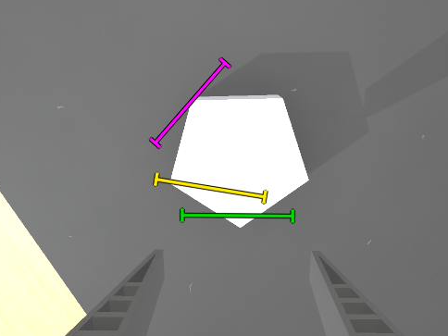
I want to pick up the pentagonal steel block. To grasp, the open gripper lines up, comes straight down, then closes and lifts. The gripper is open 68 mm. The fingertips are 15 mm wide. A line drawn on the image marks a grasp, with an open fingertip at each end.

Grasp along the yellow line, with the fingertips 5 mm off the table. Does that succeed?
No.
